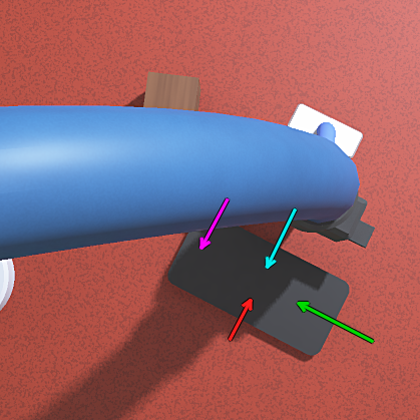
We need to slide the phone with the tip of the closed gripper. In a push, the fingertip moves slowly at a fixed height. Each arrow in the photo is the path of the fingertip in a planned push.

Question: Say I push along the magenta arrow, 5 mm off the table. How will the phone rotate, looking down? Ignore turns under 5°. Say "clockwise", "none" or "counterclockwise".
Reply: counterclockwise

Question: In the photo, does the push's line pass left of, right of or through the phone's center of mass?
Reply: Left of it

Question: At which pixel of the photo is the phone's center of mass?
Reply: (258, 282)

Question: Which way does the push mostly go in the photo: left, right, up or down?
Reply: down
